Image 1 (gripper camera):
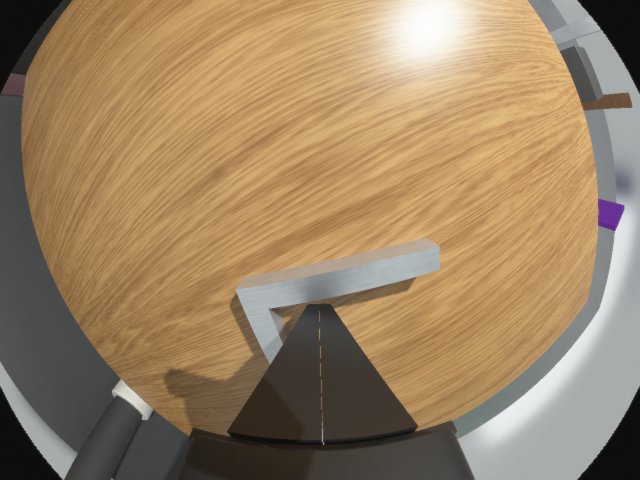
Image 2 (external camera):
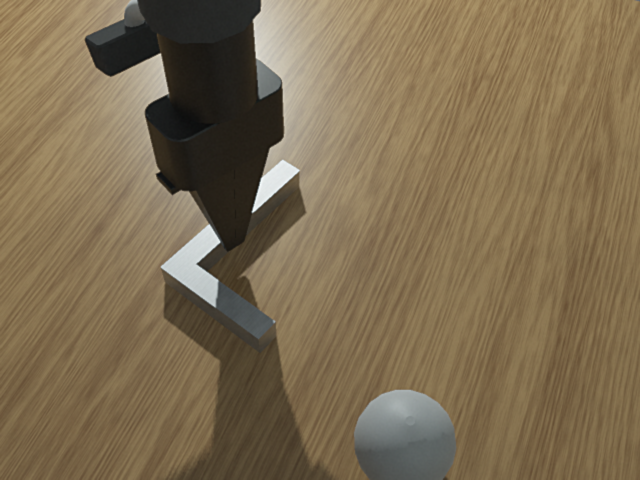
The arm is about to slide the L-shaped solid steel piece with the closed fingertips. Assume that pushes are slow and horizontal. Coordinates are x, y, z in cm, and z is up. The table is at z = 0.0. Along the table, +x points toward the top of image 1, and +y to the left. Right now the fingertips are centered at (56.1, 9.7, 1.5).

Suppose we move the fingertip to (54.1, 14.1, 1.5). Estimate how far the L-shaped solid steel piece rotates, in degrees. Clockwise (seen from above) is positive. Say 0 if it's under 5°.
0
